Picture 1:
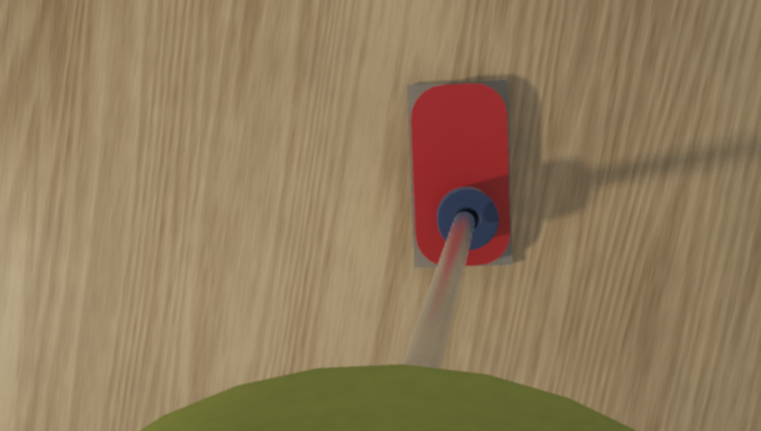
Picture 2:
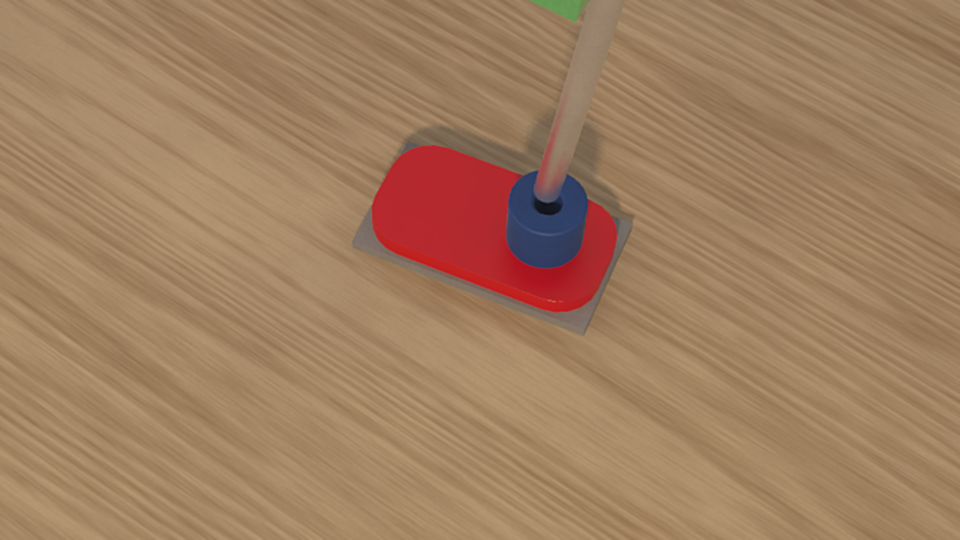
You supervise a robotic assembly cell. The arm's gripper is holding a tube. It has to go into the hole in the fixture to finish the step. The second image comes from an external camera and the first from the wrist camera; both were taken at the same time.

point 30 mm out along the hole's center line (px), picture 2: (556, 128)
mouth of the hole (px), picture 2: (548, 201)
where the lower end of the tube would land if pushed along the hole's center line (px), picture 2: (545, 205)
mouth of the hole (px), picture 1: (468, 220)
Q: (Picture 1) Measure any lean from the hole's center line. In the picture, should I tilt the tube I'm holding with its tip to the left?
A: Yes
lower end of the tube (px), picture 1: (464, 221)
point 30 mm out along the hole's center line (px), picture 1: (473, 231)
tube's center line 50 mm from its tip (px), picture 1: (449, 271)
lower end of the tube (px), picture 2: (547, 190)
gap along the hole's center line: 7 mm
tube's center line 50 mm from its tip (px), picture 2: (578, 91)
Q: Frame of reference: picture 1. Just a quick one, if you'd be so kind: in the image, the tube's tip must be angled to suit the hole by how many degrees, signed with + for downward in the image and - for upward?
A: +8°
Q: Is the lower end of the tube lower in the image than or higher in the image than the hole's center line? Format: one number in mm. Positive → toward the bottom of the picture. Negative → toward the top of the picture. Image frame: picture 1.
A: 0
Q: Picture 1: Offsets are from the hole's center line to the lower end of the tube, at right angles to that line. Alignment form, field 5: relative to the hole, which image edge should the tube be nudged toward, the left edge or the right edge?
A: Right edge
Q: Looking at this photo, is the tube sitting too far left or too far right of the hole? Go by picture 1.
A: It's sitting too far left.
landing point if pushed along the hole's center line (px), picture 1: (463, 219)
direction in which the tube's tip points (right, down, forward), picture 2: [-0.09, 0.37, 0.92]
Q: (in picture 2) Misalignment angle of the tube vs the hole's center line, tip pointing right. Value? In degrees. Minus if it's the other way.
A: -5
